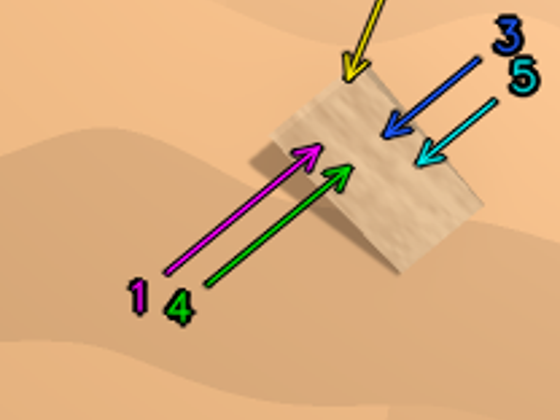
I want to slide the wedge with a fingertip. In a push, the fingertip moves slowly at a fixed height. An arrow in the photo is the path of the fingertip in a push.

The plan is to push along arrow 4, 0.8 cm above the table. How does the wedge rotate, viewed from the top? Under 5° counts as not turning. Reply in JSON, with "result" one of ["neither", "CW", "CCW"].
{"result": "neither"}
